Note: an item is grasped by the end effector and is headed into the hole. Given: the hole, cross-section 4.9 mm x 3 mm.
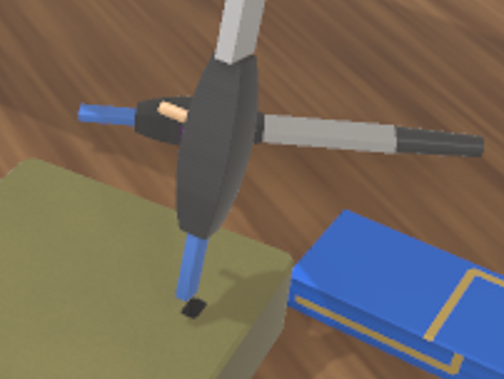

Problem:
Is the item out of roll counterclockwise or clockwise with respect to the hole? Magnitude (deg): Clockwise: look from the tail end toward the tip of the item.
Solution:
Can't tell exactly from this view: probably between 12° clockwise and 22° counterclockwise. I'd look again from closer, or from another side.

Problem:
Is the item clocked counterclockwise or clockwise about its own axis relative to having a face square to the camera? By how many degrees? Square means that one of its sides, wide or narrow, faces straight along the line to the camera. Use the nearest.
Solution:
Can't tell exactly from this view: somewhere between 51° clockwise and 17° clockwise. I'd look again from closer, or from another side.

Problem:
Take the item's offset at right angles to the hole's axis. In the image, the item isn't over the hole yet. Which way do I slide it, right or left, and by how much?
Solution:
Right, 1.5 mm

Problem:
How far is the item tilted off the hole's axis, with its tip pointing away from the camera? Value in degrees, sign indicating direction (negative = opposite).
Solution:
-10

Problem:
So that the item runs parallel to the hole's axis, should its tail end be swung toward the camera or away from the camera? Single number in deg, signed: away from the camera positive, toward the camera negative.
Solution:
-10

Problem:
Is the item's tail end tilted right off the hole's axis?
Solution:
yes

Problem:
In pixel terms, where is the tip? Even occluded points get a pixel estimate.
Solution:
[186, 294]

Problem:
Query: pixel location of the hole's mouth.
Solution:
[193, 307]

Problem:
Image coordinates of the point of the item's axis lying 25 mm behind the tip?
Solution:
[212, 162]

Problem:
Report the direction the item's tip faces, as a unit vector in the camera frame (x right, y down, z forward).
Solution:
[-0.17, 0.79, 0.59]

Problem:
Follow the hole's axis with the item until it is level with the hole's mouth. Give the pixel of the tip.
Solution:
[184, 319]

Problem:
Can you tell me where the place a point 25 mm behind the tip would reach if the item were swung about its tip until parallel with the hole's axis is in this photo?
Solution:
[194, 175]
